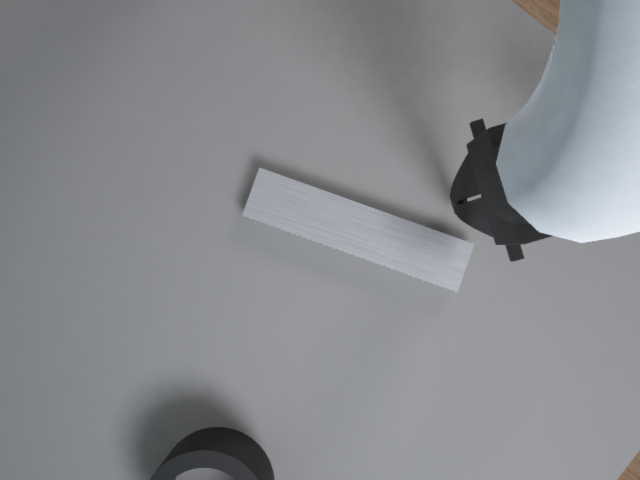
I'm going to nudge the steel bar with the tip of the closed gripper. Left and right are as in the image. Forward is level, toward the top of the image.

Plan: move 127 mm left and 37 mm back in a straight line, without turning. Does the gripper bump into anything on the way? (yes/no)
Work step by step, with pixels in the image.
Path of the gripper's tip: (456, 203) to (313, 245)
Height above the table: 9 mm to 9 mm
After 33 mm, a finger hits the steel bar at (420, 225).
Answer: yes
